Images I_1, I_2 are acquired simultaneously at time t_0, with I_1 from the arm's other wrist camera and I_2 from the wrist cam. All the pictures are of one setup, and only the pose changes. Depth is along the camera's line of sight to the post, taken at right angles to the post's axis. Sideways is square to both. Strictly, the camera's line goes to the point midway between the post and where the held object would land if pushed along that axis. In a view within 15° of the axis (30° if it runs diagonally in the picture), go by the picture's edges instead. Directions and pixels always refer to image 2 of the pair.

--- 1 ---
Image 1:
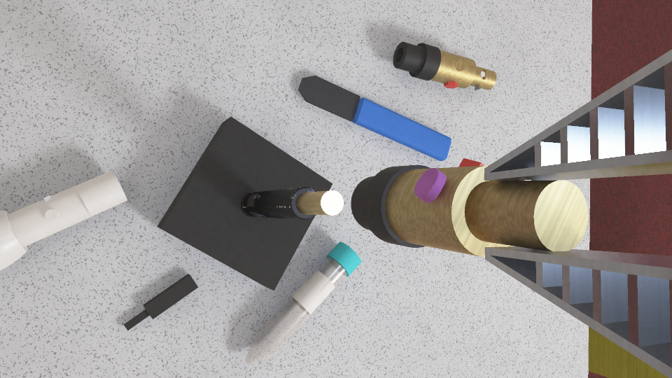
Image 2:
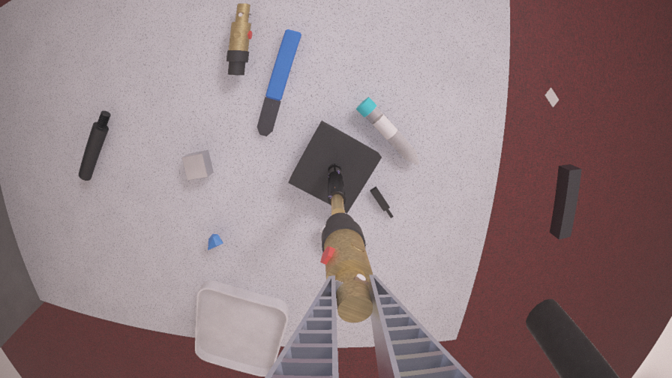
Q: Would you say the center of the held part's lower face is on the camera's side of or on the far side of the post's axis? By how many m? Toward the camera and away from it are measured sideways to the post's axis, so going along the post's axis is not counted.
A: 0.0040 m to the camera's side
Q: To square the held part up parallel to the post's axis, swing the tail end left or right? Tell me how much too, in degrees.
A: 2° left
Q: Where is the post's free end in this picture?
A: (338,214)

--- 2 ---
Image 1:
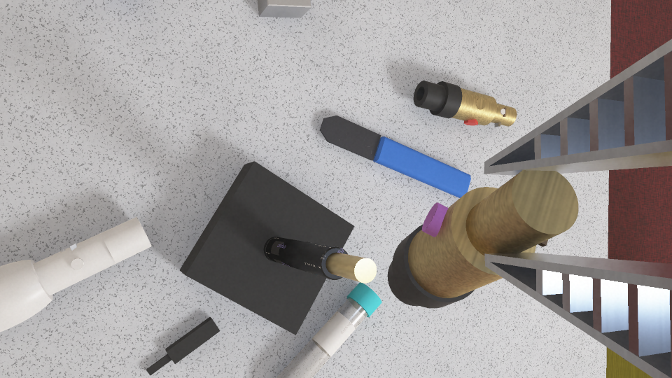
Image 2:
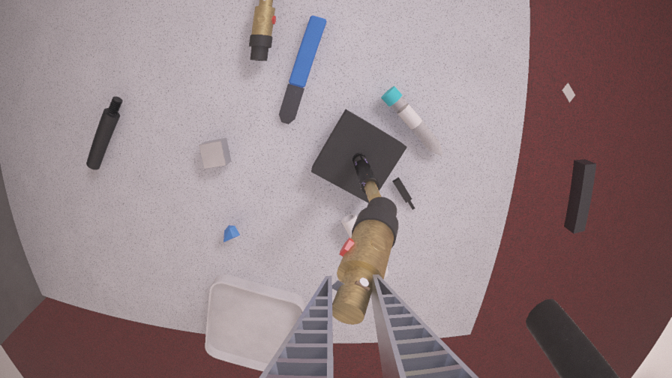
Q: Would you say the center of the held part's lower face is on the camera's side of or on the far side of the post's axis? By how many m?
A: 0.0044 m to the camera's side
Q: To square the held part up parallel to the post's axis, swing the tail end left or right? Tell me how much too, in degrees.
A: 21° right
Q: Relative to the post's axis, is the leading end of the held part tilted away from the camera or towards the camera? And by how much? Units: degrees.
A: 3° towards
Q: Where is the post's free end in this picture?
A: (375,200)

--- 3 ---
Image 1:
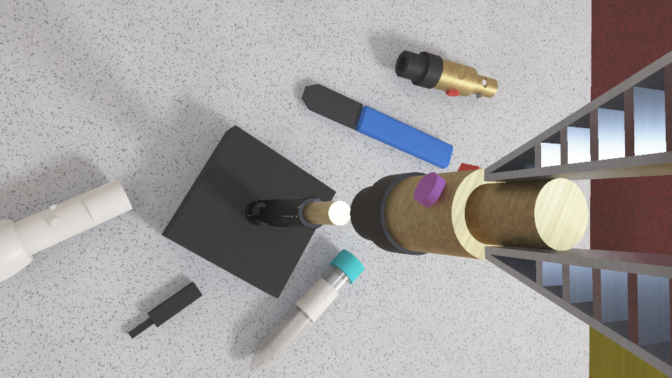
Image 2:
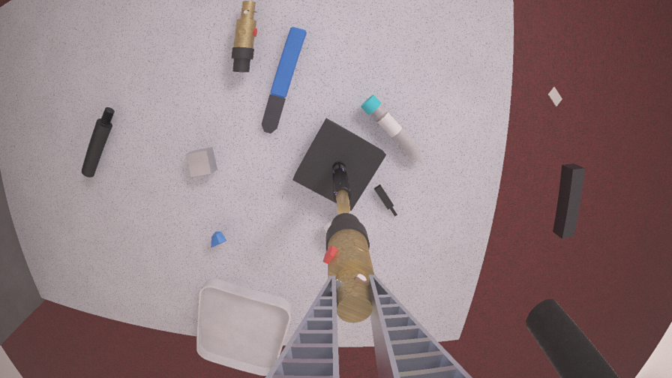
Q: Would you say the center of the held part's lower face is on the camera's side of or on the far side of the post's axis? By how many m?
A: 0.0000 m
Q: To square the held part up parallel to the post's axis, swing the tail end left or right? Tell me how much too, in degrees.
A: 0°
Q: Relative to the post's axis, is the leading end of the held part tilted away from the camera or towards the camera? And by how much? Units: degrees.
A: 0°
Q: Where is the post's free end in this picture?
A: (343,209)

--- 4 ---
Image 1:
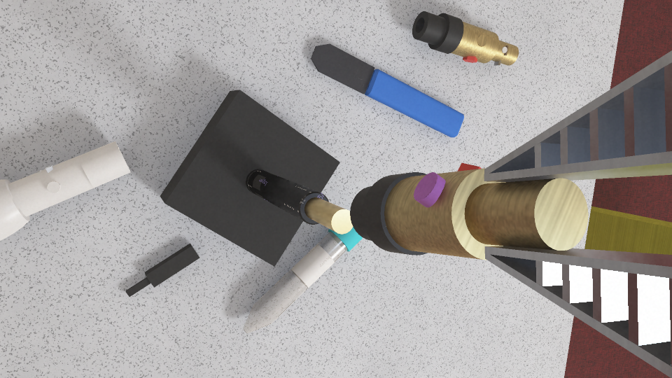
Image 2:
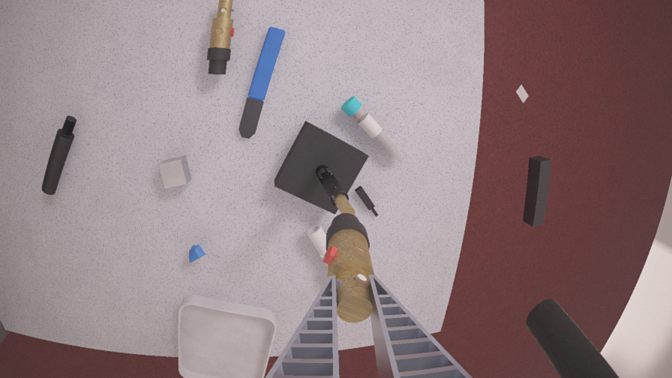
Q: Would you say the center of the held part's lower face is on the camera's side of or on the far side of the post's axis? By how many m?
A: 0.0044 m to the camera's side
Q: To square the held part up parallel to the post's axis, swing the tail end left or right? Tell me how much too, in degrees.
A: 9° right
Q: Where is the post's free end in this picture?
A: (348,213)

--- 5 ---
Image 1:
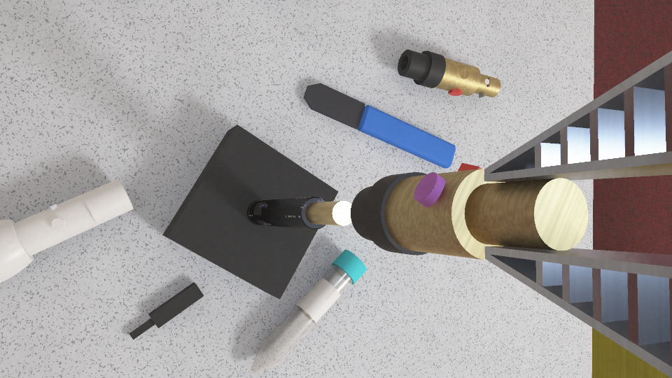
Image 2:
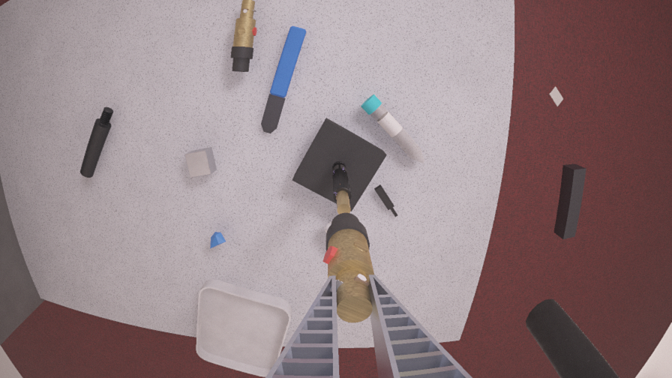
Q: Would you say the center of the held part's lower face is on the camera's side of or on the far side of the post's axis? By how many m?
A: 0.0003 m to the far side
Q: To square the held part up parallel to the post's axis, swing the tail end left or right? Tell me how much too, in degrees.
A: 0°
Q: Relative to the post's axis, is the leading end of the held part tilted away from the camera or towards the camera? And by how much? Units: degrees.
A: 0°
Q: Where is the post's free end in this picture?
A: (343,210)

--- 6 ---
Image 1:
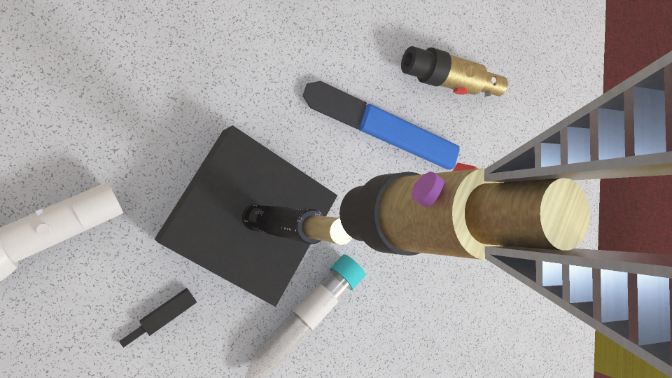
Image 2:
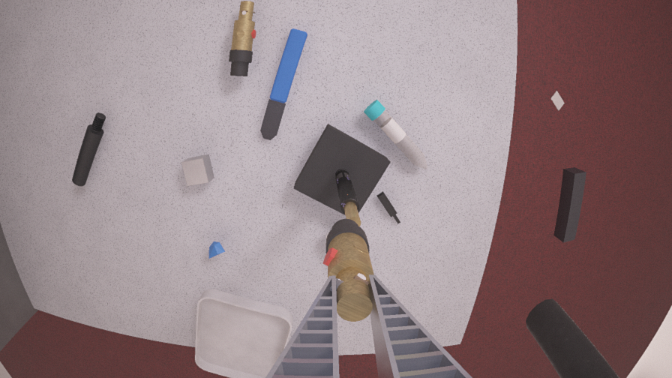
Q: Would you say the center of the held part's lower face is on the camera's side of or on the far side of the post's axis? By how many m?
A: 0.0023 m to the camera's side
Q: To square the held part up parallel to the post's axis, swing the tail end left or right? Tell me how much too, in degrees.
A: 1° right
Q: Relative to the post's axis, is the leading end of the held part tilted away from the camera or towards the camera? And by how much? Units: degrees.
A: 4° away
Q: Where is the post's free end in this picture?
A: (354,223)
